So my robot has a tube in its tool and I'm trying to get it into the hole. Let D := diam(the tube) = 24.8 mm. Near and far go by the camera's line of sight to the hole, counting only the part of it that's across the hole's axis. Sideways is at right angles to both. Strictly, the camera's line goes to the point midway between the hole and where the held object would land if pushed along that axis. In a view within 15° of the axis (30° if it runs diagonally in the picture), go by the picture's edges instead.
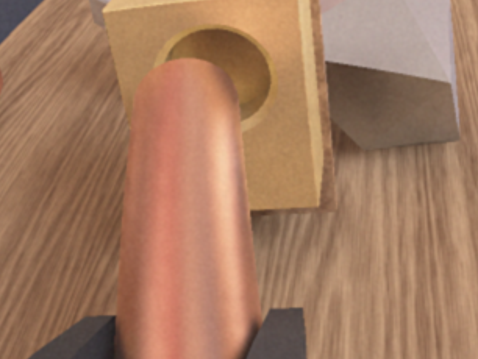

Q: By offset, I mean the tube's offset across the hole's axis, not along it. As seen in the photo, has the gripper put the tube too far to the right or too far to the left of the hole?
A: It has put it too far to the left.
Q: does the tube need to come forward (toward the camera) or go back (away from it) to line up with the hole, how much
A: forward, 2.5 mm
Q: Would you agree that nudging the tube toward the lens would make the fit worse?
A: No
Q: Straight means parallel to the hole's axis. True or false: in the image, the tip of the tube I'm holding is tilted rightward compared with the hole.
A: False
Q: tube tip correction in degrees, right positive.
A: 12
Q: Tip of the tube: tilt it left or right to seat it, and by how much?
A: Right by 12°
